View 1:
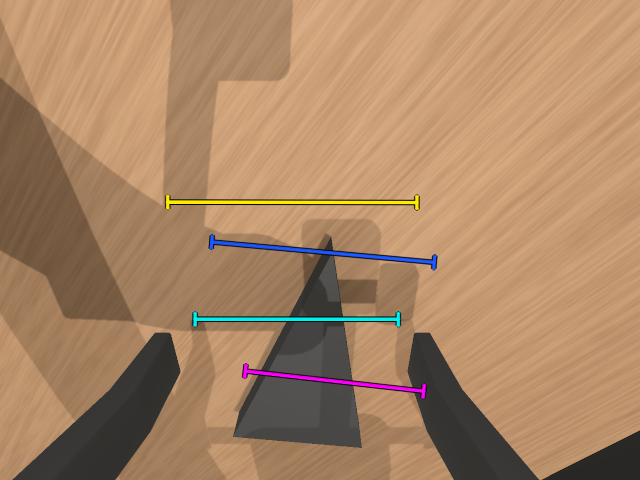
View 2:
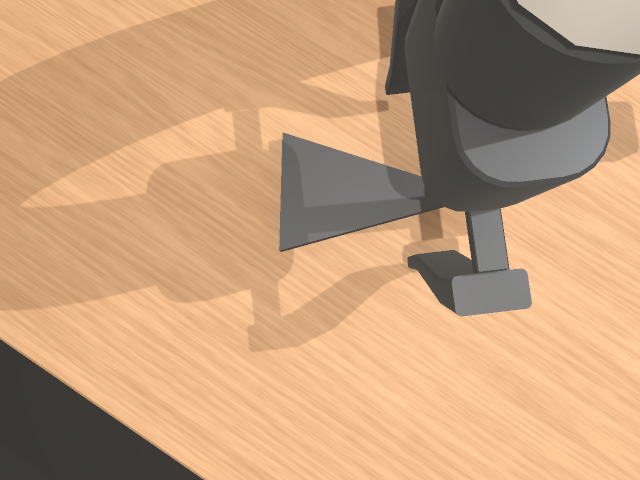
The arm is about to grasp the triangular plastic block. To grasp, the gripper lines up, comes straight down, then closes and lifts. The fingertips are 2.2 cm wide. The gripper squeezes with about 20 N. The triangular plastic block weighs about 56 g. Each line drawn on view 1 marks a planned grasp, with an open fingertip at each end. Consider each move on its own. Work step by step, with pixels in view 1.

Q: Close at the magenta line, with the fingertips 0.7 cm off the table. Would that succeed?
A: Open fingertips: (245, 371) and (423, 391)
Way in: clear.
The fingers overlap it by 0.8 cm from their tips.
Width at the pads: 5.3 cm
Once gripped, the pads press on it about 15° from head-on.
Weight: about 56 g
Center of mass: (307, 380), 0.1 cm horizontally from the middle of where it's gripped
The pads can hold that.
Answer: Yes.

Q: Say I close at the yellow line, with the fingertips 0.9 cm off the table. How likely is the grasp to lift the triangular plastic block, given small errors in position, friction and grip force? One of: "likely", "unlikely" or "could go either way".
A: Open fingertips: (167, 202) and (416, 202)
Way in: clear.
Between the pads: nothing. They close 0.7 cm to the side of it.
Answer: unlikely
